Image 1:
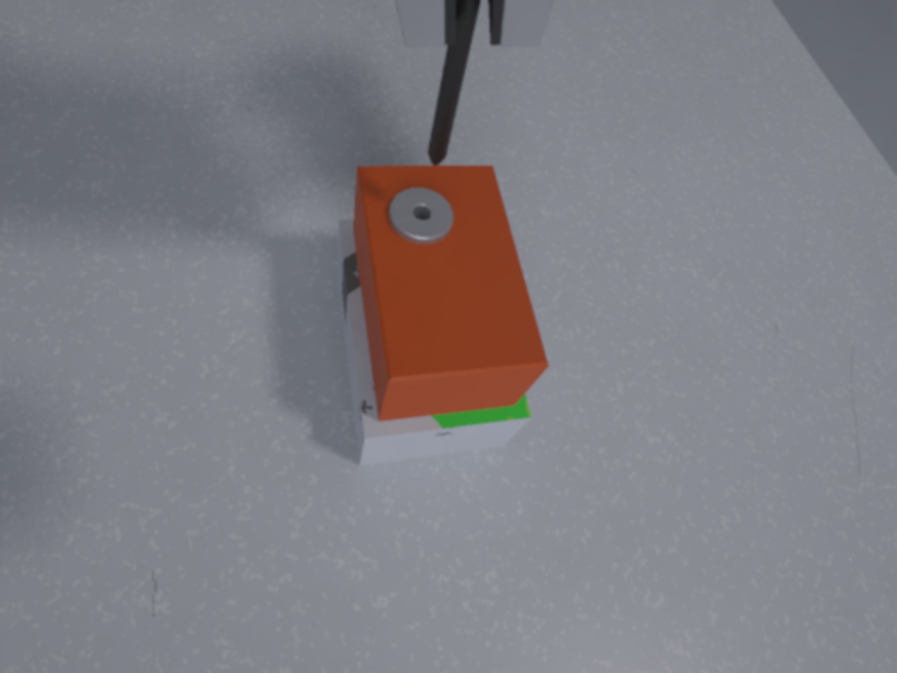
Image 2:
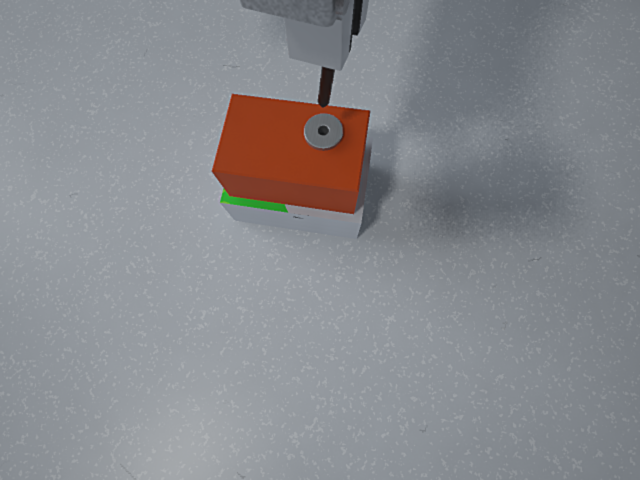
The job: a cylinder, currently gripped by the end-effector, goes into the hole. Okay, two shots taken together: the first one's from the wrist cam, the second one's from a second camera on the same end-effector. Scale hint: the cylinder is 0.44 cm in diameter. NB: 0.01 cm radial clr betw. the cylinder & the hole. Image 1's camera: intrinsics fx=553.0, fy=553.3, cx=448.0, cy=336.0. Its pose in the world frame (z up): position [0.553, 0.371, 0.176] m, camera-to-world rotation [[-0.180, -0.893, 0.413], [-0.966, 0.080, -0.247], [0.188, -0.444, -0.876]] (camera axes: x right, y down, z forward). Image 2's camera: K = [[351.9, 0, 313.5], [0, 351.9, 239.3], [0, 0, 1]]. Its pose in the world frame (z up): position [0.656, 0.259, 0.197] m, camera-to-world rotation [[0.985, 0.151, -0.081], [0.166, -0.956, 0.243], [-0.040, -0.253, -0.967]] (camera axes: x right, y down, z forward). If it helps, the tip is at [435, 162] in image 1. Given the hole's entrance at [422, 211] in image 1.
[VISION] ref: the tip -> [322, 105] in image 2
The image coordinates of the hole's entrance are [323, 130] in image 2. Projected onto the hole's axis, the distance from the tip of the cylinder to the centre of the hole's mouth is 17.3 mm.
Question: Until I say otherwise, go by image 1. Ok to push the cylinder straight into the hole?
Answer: No. Tilt the cylinder's rear end 6 degrees toward the viewer, pivoting on its tip. Then push it straight in.
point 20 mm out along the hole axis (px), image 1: [435, 154]
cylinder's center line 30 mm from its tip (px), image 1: [461, 32]
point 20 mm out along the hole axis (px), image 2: [322, 99]
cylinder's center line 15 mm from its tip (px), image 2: [326, 78]
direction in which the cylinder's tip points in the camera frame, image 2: [-0.06, 0.22, 0.97]
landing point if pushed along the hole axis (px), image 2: [323, 131]
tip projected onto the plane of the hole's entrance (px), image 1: [423, 211]
